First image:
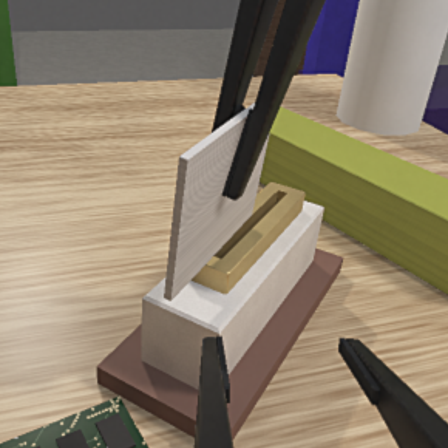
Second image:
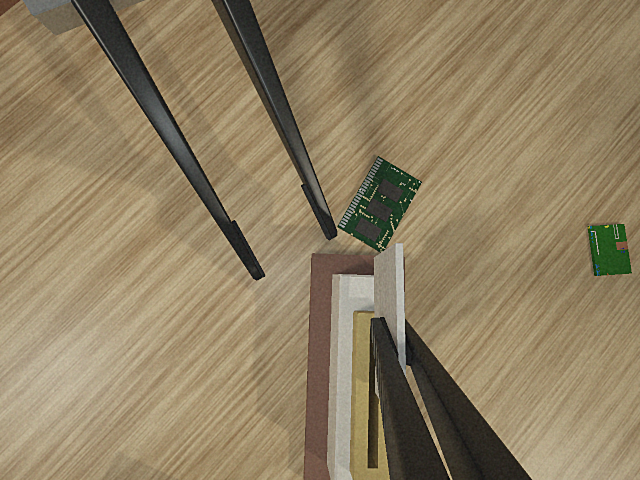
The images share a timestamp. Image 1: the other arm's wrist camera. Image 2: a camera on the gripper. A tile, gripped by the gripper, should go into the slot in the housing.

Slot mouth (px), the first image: (252, 220)
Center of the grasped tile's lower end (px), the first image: (212, 252)
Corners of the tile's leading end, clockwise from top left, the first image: (245, 212), (251, 214), (170, 302), (163, 298)
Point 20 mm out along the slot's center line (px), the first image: (258, 176)
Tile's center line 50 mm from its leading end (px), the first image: (234, 123)
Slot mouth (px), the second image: (373, 395)
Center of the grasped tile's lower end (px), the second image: (377, 323)
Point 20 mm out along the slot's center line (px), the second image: (385, 410)
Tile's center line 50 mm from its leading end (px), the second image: (400, 333)
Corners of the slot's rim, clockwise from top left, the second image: (369, 326), (379, 326), (377, 468), (367, 468)
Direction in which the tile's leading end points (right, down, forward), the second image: [0.00, 0.16, 0.99]
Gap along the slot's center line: 2.9 mm
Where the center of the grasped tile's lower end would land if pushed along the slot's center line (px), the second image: (375, 322)
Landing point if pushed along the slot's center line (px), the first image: (212, 258)

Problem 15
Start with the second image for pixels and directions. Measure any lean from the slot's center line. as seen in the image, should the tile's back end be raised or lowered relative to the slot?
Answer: it should be lowered.

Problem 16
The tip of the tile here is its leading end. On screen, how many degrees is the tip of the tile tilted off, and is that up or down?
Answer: 3°, down

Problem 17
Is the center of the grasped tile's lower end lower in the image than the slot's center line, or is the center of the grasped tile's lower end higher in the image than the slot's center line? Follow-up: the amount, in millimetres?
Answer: Higher, 33.0 mm

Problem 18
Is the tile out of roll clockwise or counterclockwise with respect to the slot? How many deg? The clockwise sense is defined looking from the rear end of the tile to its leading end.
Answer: Counterclockwise, 1 deg

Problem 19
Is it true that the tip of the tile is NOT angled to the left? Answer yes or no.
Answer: yes

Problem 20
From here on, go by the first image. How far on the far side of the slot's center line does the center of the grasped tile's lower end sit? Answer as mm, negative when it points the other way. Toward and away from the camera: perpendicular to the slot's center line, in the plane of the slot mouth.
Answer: -30.1

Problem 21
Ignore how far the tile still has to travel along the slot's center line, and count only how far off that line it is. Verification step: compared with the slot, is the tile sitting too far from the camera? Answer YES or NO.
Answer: NO

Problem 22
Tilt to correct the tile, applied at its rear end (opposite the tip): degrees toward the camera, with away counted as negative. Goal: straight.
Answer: -4°
